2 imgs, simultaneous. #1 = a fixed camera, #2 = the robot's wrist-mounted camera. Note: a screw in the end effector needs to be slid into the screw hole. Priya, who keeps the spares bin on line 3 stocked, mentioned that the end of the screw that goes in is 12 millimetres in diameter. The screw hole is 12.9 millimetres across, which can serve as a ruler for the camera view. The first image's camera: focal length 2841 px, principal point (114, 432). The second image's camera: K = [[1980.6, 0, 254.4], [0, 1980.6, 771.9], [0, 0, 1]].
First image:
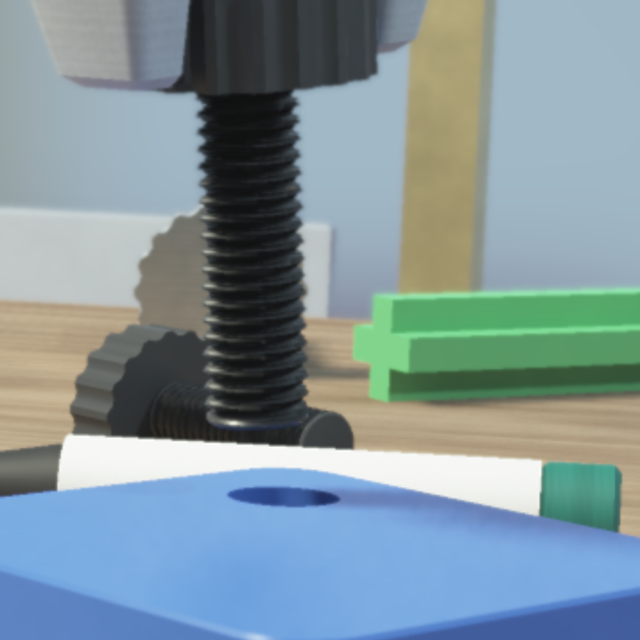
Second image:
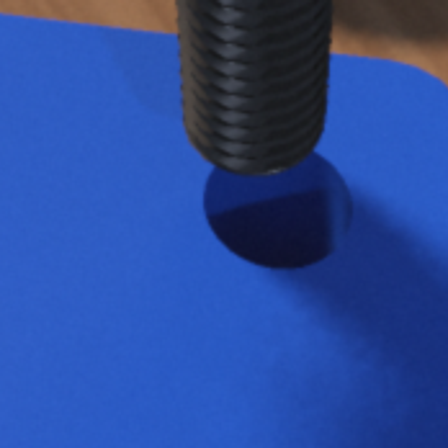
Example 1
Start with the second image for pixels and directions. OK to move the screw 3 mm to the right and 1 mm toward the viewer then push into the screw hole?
Not yet. Tilt the screw's top 6° to the right, pivoting on its tip. Then make that move, and push it straight in.
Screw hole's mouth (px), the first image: (283, 496)
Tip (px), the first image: (257, 419)
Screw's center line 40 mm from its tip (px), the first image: (246, 65)
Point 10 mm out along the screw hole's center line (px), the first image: (287, 410)
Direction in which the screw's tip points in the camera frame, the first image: [0.04, 0.97, 0.23]
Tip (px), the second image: (254, 119)
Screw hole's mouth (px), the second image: (278, 204)
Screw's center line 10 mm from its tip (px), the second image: (254, 37)
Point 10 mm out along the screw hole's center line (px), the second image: (292, 131)
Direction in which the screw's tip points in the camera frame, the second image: [0.00, 0.32, 0.95]
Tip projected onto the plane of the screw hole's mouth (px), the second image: (243, 185)
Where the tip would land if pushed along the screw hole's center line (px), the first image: (254, 497)
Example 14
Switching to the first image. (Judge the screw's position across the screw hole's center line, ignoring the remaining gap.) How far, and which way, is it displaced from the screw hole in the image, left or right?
3 mm left
